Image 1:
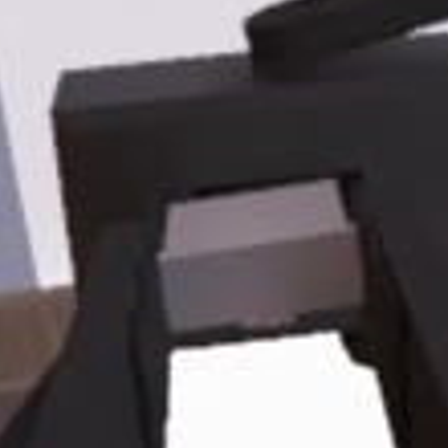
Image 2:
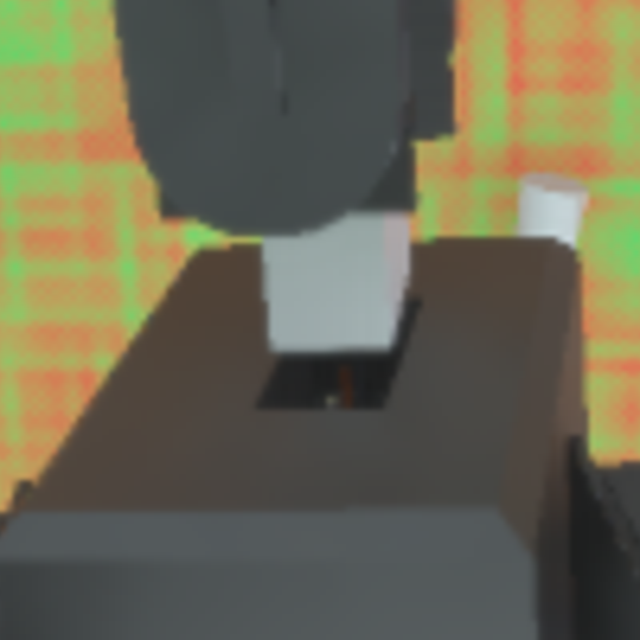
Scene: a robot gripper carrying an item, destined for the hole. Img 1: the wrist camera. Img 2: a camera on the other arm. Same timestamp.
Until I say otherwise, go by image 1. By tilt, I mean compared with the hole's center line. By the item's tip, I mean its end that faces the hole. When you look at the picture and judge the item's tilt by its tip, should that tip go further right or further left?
The tip should go further left.
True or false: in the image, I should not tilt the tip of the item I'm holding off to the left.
False
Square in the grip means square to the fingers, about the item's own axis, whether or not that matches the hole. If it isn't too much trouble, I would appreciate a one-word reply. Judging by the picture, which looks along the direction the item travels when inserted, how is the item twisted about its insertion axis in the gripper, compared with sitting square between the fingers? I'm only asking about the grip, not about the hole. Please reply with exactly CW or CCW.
CCW
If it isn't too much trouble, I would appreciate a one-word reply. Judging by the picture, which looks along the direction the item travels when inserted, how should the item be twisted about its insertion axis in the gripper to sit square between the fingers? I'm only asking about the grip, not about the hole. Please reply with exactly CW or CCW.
CW
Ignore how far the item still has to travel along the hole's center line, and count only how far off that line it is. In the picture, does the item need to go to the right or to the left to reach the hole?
It needs to go to the right.
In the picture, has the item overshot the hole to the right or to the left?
It has overshot to the left.
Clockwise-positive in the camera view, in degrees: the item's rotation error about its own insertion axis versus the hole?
-3.9°
